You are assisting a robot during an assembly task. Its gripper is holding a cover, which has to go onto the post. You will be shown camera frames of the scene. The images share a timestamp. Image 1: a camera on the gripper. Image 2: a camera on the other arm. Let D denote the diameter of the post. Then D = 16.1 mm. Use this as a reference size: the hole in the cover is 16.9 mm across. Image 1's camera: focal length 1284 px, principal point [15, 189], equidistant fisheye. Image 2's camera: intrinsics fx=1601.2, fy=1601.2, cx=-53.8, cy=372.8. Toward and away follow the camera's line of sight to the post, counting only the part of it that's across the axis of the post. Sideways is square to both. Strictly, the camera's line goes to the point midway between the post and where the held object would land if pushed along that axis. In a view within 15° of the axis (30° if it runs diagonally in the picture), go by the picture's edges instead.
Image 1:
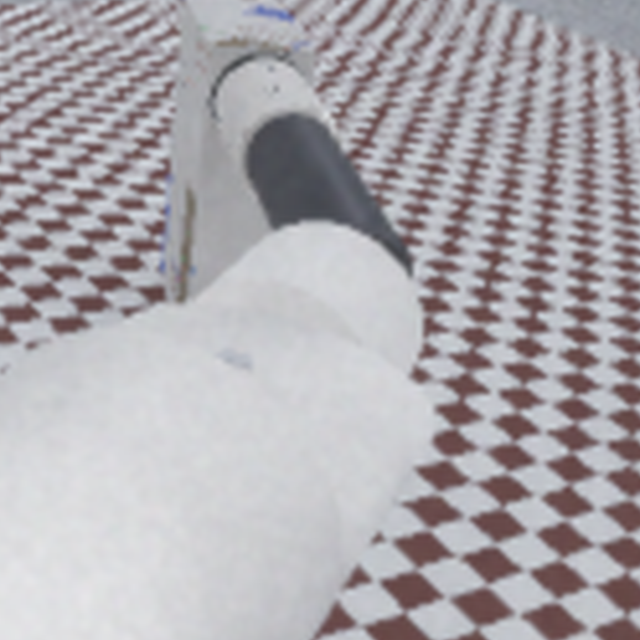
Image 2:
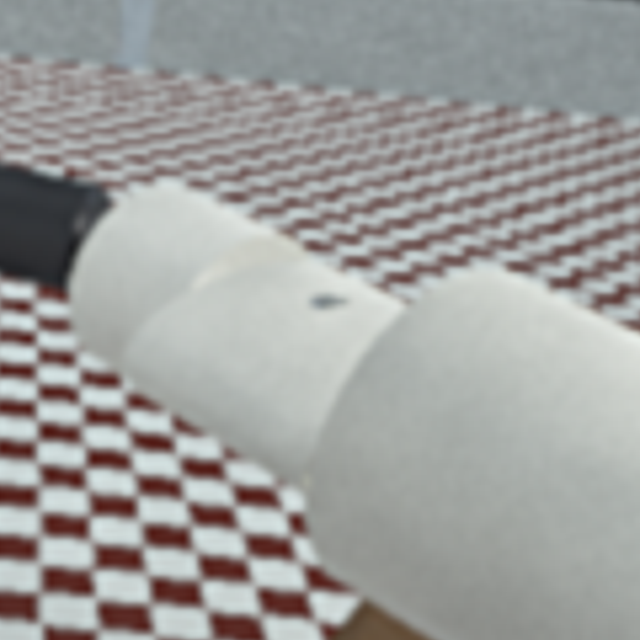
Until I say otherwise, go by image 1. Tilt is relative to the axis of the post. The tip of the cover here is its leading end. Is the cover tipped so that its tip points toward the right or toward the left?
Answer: Its tip points toward the right.
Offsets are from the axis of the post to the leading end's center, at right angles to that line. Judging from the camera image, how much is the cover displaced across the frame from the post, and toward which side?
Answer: 5.8 mm toward the left
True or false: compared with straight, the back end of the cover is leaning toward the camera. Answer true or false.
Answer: true
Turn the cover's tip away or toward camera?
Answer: toward
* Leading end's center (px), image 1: [326, 317]
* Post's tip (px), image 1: [358, 280]
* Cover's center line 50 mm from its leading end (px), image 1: [150, 513]
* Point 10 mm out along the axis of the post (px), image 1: [376, 314]
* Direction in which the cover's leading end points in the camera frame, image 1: [0.53, -0.30, 0.79]
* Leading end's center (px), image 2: [142, 275]
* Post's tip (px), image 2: [95, 241]
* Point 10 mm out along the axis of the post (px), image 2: [163, 256]
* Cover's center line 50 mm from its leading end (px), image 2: [430, 432]
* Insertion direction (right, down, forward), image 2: [-0.91, -0.24, 0.32]
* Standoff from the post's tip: 8.9 mm
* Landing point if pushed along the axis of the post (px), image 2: [80, 260]
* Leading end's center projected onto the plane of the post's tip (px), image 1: [312, 286]
